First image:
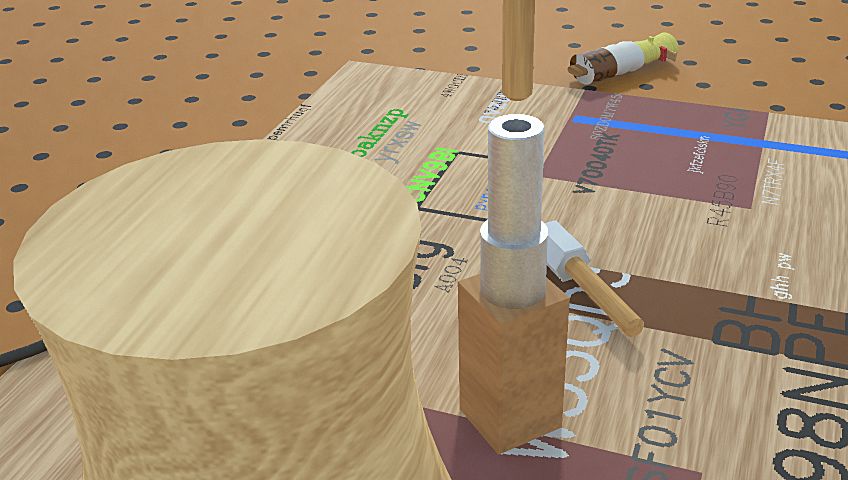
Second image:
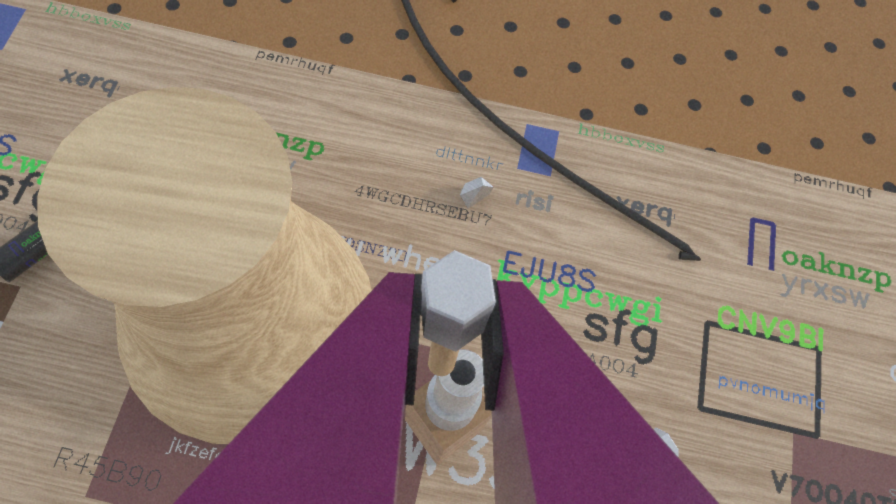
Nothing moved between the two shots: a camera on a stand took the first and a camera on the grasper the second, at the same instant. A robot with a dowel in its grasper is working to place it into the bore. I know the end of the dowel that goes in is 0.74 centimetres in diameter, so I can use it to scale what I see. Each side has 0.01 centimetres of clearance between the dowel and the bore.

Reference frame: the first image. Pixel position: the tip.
[517, 96]

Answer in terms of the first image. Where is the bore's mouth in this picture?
[516, 125]

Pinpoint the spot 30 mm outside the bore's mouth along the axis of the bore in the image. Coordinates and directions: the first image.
[519, 12]

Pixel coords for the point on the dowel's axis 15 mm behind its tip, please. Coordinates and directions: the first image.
[518, 38]

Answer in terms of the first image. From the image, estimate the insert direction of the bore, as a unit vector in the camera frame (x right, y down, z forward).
[0.02, 0.84, 0.54]

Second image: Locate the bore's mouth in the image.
[462, 372]

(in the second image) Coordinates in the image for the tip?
[441, 364]

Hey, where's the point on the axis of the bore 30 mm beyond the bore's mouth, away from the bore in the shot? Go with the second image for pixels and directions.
[472, 345]

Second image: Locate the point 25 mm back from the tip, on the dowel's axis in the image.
[446, 339]

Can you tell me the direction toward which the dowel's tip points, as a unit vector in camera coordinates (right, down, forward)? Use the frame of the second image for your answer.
[-0.07, 0.39, 0.92]

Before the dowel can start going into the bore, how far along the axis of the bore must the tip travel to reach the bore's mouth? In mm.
11.3 mm

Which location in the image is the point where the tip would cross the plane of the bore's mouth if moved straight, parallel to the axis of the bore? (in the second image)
[438, 373]

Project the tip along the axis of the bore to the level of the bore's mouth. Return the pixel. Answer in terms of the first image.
[516, 138]

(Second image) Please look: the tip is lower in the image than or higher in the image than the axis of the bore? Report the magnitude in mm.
0.4 mm lower

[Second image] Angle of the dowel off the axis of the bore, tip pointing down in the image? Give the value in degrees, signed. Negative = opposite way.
0

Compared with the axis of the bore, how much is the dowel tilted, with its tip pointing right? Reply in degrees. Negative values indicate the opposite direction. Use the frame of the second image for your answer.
0

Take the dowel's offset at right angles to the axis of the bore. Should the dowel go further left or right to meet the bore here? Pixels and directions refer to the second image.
right

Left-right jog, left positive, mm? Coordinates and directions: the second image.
-7.0 mm
